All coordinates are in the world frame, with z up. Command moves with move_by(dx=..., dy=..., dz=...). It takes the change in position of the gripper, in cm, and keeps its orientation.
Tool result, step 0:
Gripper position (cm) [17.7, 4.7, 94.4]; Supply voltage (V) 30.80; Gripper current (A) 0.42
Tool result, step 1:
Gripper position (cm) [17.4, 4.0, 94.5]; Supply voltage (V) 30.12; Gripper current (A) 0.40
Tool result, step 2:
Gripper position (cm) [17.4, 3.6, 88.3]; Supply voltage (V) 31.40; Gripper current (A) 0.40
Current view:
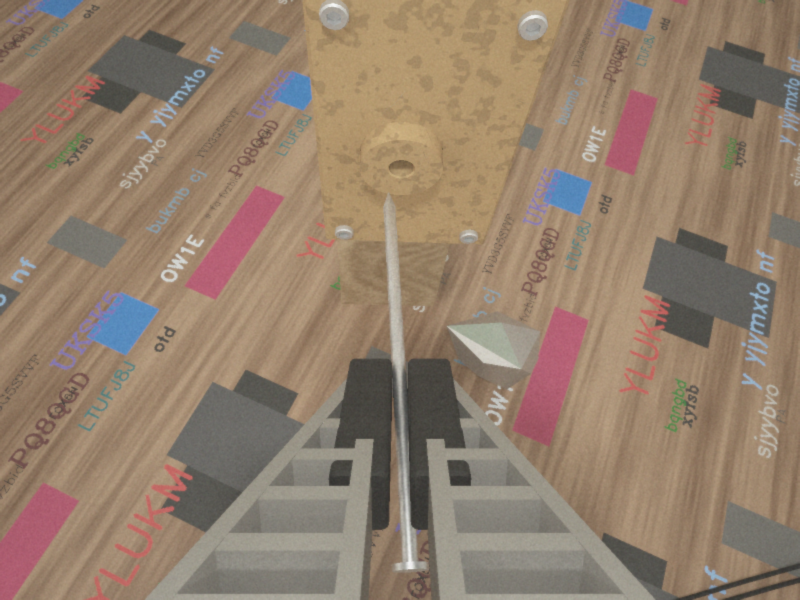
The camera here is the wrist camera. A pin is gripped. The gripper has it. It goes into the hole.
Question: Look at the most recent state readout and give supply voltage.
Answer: 31.40 V
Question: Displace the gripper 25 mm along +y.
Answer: move_by(dx=0.0, dy=2.5, dz=0.0)
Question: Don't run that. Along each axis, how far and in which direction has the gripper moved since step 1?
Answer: [0.0, -0.4, -6.2]
